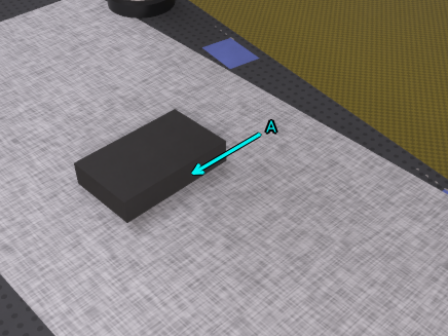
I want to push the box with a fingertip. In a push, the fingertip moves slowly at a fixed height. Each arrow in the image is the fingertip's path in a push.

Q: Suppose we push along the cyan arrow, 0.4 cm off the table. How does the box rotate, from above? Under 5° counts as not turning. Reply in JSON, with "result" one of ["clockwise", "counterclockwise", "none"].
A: {"result": "clockwise"}
